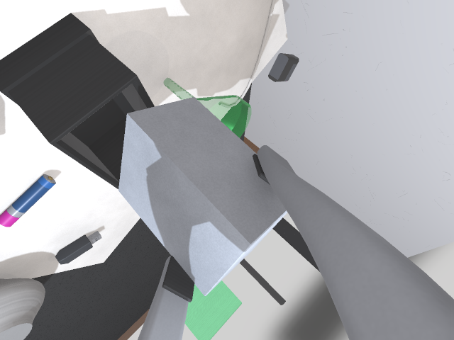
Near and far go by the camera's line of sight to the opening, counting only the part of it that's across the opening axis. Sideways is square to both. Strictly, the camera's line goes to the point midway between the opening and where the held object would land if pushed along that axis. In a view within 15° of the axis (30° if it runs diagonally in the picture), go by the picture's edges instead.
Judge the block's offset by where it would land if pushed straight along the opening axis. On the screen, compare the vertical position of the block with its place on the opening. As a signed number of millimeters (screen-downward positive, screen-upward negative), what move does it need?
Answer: +9 mm
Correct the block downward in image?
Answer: Yes
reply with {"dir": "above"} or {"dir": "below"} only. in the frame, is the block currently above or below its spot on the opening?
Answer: {"dir": "above"}
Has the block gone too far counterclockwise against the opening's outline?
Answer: No
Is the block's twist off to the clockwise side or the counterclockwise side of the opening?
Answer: clockwise
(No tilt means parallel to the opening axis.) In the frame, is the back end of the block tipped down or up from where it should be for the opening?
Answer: down
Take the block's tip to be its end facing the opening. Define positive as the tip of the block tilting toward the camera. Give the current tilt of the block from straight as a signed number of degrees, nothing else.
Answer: 3.1
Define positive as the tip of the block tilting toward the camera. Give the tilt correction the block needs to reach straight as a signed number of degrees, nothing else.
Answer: -3.1
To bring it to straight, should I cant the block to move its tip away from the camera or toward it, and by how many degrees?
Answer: Tip away from the camera, 3.1°
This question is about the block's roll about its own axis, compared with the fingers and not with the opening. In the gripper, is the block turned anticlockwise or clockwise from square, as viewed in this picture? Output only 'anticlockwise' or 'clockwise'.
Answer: anticlockwise
